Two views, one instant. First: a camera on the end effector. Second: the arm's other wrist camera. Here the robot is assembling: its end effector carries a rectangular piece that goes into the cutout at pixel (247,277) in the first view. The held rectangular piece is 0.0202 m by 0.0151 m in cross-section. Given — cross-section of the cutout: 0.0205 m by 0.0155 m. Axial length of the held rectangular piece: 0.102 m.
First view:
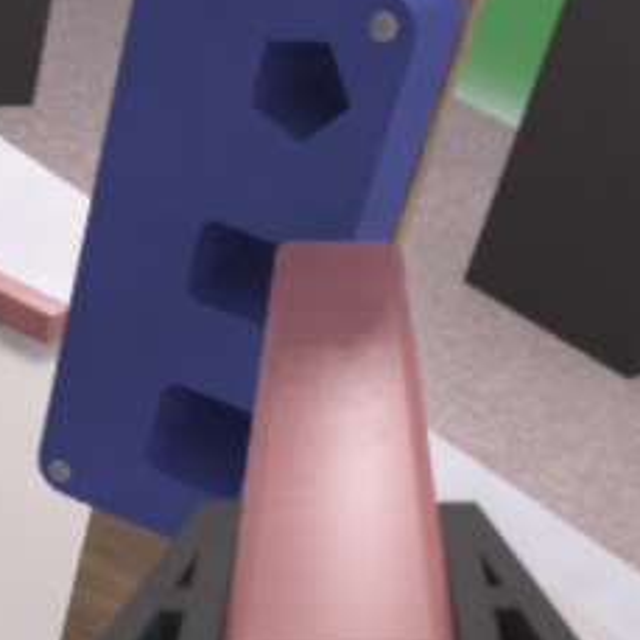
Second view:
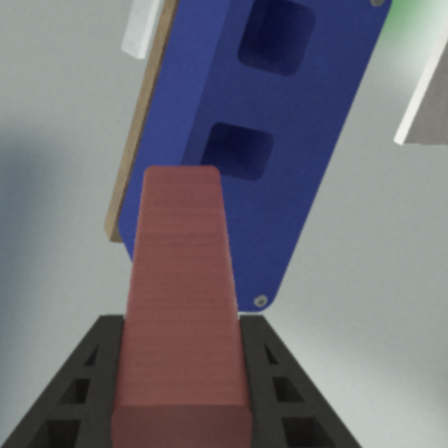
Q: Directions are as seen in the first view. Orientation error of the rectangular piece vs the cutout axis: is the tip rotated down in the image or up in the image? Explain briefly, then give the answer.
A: Tip at [339, 287]
50 mm back along its center line: [339, 433]
If it were straight, that would be at [233, 404]
The difference has a component of 25.7 px down in the image
At about 7.48 px/mm, that's 25.7 / 7.48 = 3.4 mm
Its back end leans asin(3.4 / 50) = 4° that way, so its tip points up in the image
=> up
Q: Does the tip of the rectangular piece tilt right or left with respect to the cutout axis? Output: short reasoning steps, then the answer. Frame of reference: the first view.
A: Tip at [339, 287]
50 mm back along its center line: [339, 433]
If it were straight, that would be at [233, 404]
The difference has a component of 101.5 px right
At about 7.78 px/mm, that's 101.5 / 7.78 = 13.0 mm
Its back end leans asin(13.0 / 50) = 15° that way, so its tip points left
=> left
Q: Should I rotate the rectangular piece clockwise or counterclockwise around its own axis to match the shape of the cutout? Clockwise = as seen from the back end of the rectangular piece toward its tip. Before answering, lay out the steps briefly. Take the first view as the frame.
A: Across its tip, its midline runs from [276, 286] to [403, 287]
Matched to the cutout, that would run from [278, 269] to [400, 304]
So it's rolled about 16° counterclockwise
=> clockwise
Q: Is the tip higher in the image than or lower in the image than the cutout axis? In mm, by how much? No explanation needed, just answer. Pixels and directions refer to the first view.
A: higher, 3.7 mm
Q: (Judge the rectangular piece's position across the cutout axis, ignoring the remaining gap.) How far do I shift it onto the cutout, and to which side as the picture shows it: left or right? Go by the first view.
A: 20.6 mm to the left
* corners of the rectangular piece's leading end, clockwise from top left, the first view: [275, 241], [404, 242], [401, 331], [277, 330]
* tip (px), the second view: [182, 192]
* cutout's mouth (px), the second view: [237, 152]
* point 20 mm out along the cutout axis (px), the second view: [261, 179]
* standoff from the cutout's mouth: 13.8 mm
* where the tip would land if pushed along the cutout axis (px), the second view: [169, 172]
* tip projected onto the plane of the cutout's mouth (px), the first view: [361, 263]
